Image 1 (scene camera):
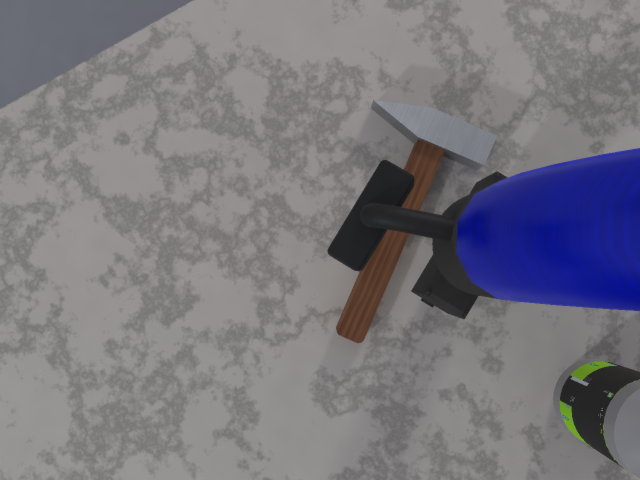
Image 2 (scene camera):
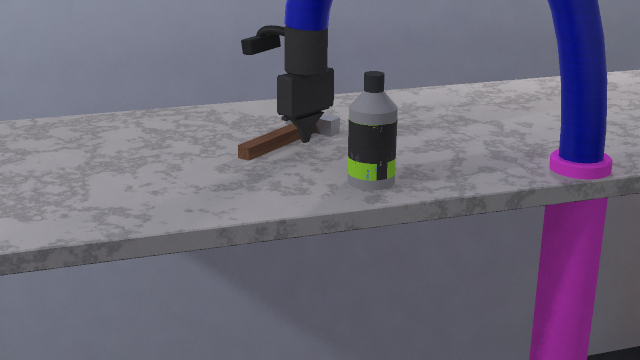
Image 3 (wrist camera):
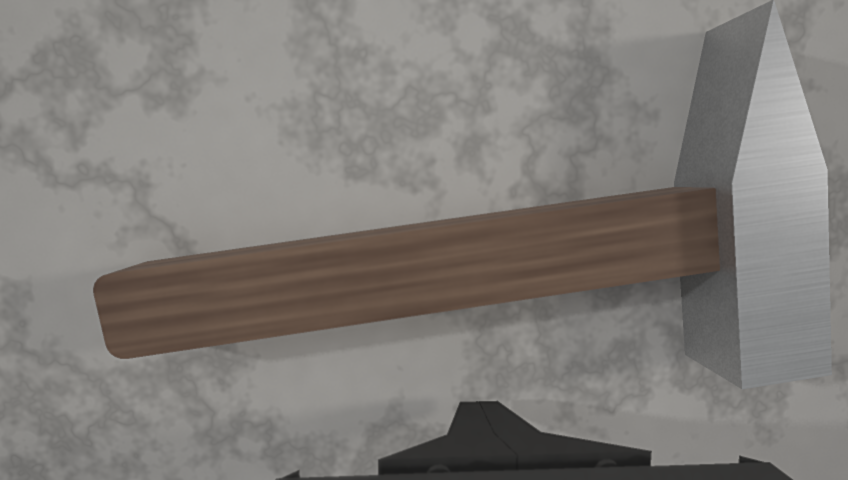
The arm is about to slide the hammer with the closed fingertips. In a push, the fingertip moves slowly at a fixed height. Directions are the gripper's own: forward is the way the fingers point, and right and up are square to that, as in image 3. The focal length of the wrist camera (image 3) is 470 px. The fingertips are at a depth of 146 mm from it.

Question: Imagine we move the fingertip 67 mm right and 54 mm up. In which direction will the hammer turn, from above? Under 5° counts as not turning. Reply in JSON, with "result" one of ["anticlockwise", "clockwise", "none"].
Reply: {"result": "clockwise"}
